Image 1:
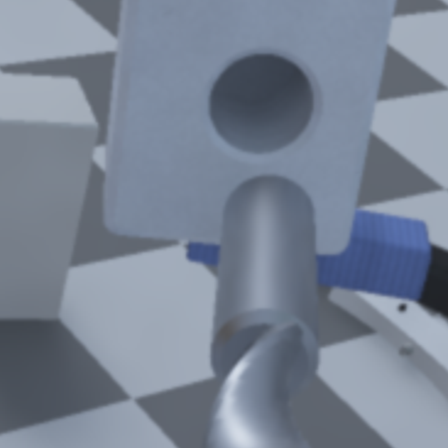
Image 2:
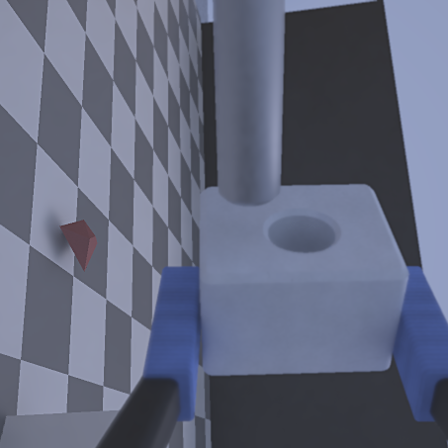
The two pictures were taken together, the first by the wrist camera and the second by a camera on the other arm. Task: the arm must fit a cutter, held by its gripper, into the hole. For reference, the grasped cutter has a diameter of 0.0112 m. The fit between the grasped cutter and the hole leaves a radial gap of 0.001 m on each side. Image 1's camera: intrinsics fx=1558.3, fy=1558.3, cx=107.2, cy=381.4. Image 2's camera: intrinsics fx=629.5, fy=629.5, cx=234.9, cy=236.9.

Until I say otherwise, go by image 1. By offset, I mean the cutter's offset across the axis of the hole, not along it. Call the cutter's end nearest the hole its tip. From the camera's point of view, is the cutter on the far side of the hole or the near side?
The far side
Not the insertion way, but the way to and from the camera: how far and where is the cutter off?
10.4 mm too far from the camera
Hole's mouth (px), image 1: (261,107)
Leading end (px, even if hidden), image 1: (268,214)
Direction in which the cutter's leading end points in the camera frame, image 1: [0.10, -0.49, 0.86]
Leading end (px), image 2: (249,195)
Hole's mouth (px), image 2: (301,229)
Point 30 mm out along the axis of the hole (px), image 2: (313,80)
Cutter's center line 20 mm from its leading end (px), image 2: (249,86)
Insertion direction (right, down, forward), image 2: [0.00, 0.82, 0.58]
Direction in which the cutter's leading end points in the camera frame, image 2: [0.01, 0.87, 0.50]
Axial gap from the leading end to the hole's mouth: 9.0 mm
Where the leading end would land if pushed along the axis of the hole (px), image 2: (248,235)
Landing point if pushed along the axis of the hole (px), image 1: (262,185)
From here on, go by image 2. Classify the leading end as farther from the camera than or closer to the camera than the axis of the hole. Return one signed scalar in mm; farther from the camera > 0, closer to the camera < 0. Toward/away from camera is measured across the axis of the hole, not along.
-3.0
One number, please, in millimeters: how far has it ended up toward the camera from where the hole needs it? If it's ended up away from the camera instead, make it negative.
+3.0 mm
